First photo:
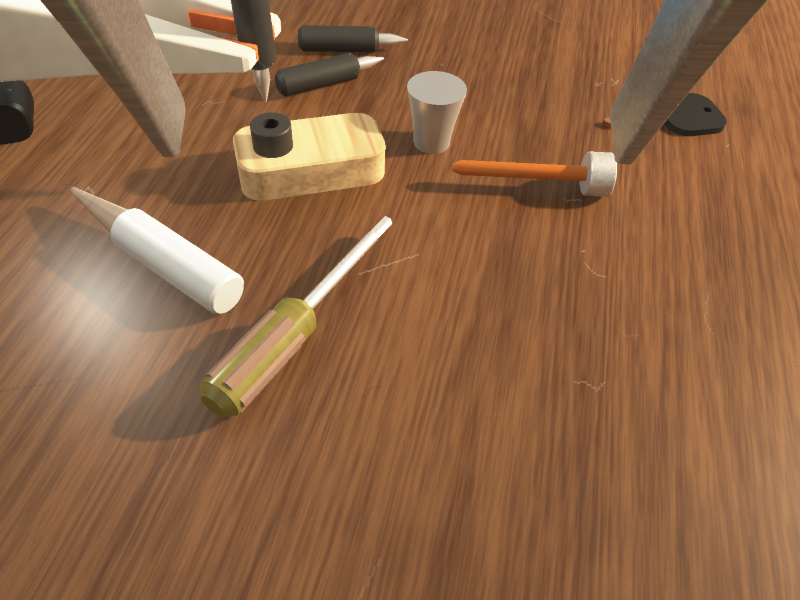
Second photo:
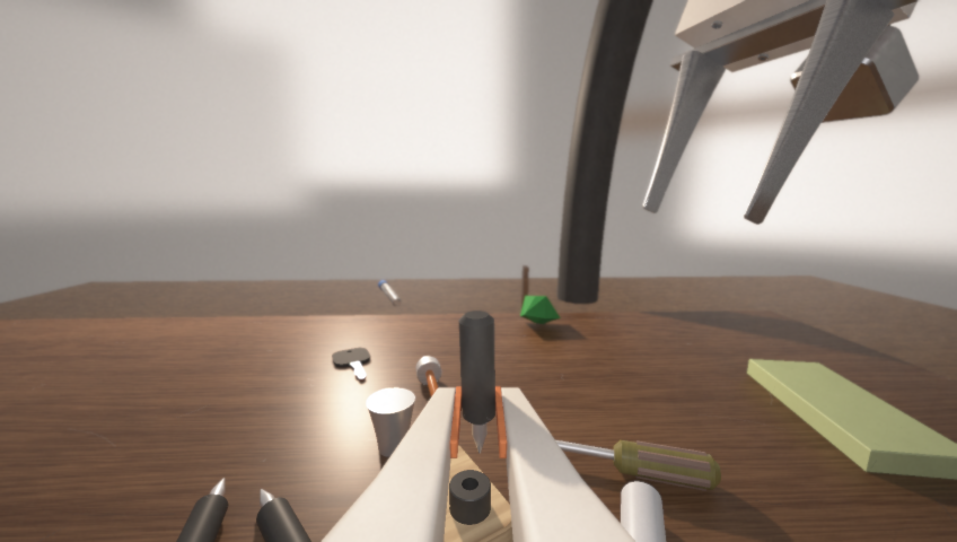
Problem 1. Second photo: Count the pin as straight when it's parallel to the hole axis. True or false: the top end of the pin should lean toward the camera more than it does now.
False

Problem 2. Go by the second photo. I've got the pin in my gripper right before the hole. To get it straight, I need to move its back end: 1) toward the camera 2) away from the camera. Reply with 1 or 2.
2

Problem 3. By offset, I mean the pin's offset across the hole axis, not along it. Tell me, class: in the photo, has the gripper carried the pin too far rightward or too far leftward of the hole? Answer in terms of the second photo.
It has carried it too far rightward.

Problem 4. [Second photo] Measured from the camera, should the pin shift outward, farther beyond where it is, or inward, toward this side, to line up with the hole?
Inward

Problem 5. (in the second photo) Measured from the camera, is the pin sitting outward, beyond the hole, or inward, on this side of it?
Outward
